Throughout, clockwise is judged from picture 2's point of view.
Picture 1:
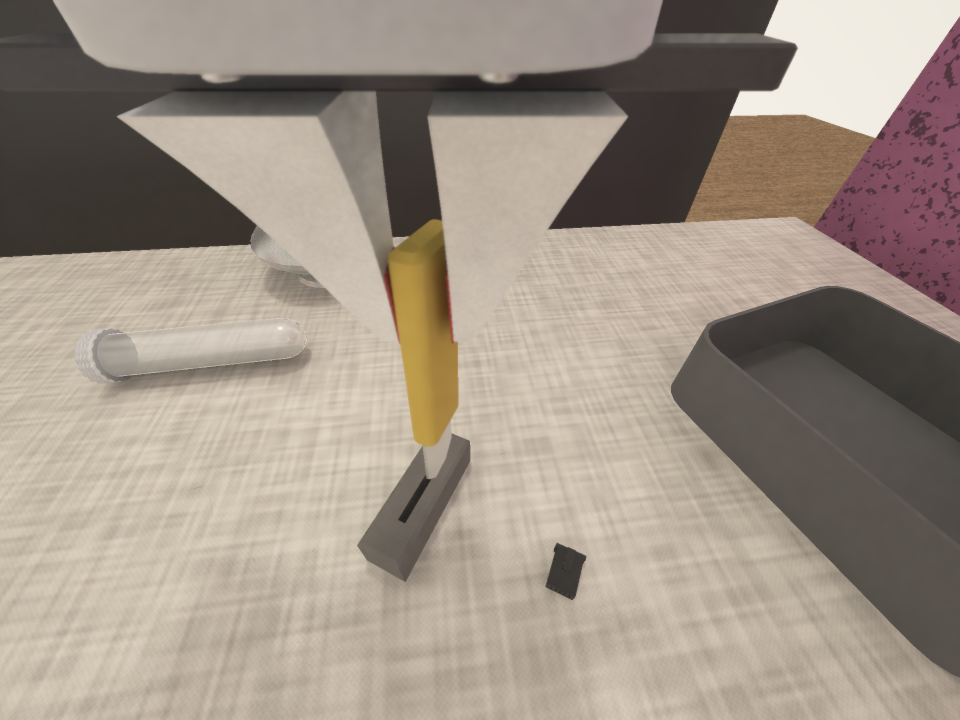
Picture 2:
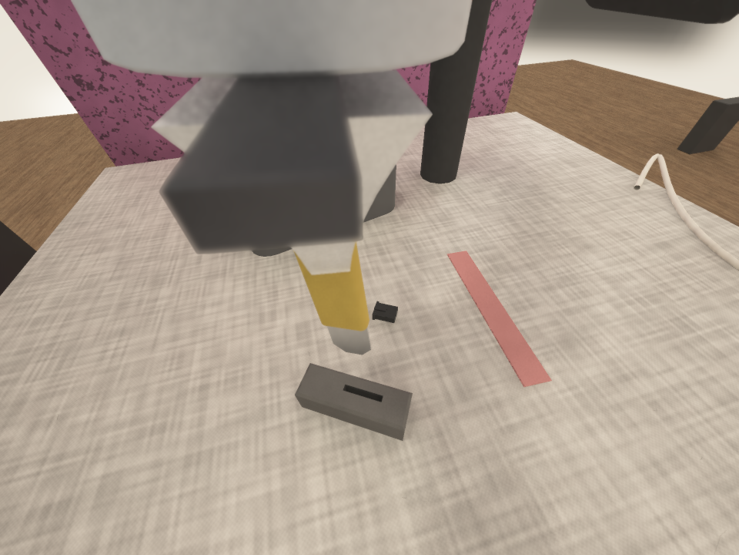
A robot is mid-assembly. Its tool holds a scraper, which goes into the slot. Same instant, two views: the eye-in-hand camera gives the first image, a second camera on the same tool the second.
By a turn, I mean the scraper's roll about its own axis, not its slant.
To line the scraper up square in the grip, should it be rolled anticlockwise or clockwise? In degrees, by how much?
21° anticlockwise
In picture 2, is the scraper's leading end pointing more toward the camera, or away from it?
away
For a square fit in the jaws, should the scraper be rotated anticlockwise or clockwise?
anticlockwise
